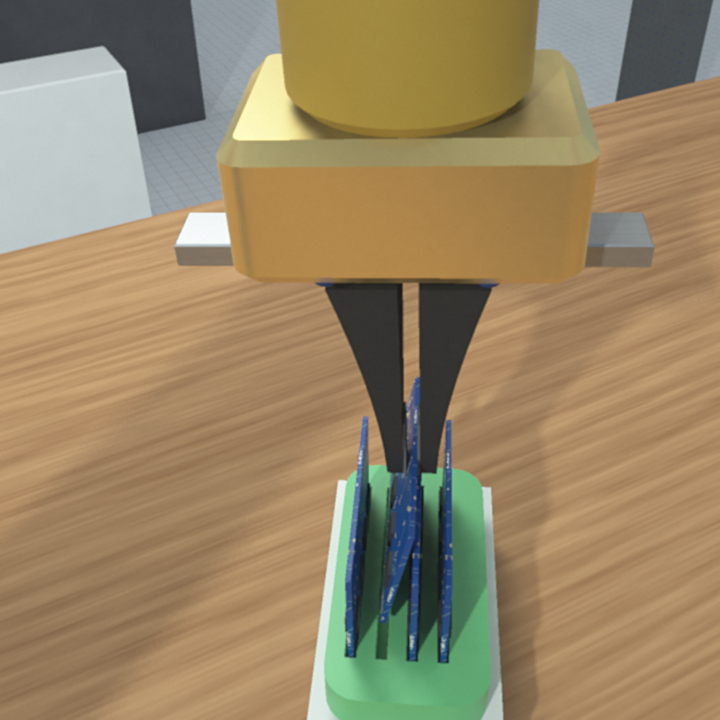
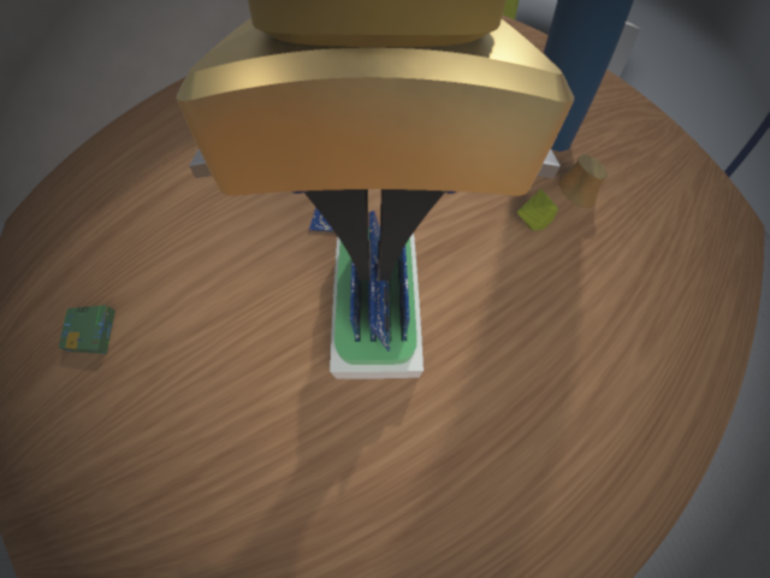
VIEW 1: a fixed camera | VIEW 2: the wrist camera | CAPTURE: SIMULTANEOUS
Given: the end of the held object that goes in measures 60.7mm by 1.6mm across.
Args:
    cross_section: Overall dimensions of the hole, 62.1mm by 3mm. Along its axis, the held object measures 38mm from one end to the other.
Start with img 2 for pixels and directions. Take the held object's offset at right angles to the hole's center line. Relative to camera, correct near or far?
Far

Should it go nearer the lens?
No
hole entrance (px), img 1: [387, 565]
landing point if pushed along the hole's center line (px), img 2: [387, 300]

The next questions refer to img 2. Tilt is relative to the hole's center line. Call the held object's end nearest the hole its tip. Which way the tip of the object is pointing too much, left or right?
It points too much to the right.

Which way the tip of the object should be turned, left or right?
It should be turned to the left.
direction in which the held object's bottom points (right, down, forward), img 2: [0.19, 0.44, 0.88]
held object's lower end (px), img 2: [387, 297]
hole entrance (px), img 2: [387, 288]
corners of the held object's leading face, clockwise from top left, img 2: [385, 252], [388, 252], [390, 349], [387, 349]
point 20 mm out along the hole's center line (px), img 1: [387, 520]
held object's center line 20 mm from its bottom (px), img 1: [402, 491]

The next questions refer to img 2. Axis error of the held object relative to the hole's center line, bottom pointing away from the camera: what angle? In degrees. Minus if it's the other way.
0
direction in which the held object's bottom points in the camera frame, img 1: [-0.17, 0.75, 0.64]
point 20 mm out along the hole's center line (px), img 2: [387, 271]

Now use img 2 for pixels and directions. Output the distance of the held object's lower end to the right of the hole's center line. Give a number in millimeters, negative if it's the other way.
0
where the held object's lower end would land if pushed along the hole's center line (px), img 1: [388, 545]
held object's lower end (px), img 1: [388, 535]
